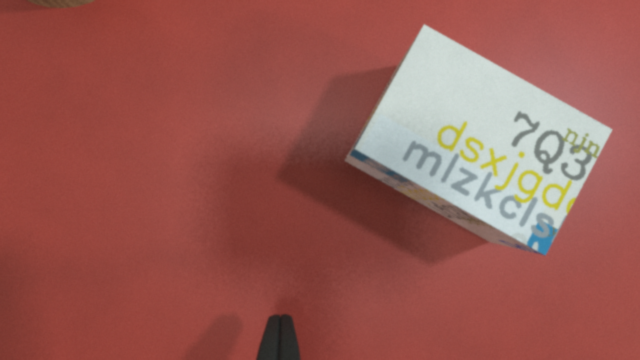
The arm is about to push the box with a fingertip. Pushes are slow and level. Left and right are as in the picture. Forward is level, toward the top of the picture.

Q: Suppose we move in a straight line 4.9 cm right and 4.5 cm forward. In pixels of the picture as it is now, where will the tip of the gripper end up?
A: [442, 169]

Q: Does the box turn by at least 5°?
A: No.

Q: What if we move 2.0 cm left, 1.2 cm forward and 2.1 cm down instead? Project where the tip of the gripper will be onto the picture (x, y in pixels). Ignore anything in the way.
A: [228, 268]
